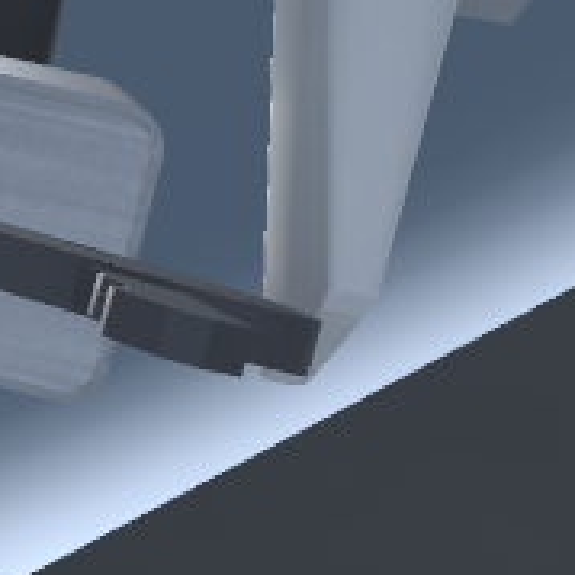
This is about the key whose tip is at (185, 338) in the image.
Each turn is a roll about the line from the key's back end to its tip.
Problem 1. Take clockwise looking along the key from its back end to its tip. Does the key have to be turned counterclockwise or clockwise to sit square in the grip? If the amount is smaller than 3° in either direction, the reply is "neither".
clockwise

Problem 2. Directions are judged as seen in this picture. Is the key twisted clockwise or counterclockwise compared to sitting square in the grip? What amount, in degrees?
clockwise, 4°
